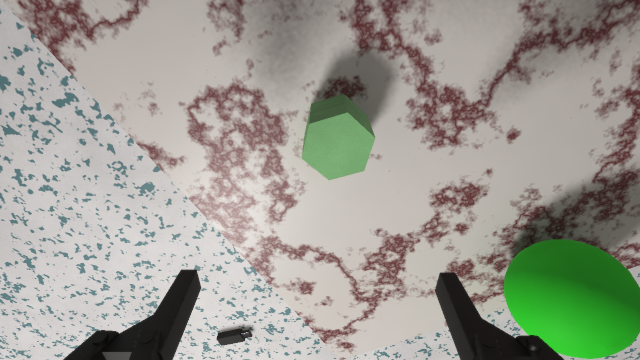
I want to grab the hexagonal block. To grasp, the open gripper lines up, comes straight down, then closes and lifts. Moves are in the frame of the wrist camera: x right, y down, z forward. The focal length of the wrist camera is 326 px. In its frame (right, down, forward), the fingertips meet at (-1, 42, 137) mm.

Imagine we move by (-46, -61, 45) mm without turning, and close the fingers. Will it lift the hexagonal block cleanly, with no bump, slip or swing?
No

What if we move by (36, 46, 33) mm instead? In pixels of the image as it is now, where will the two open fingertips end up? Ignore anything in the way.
(291, 348) and (483, 350)

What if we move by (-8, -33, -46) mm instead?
(108, 209) and (468, 214)

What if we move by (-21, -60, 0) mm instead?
(148, 135) and (386, 138)

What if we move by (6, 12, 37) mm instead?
(236, 281) and (424, 283)

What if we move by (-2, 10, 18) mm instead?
(209, 289) and (419, 291)

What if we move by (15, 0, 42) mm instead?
(254, 256) and (436, 258)

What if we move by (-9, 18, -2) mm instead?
(174, 324) and (416, 326)

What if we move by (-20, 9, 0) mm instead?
(151, 300) and (389, 303)
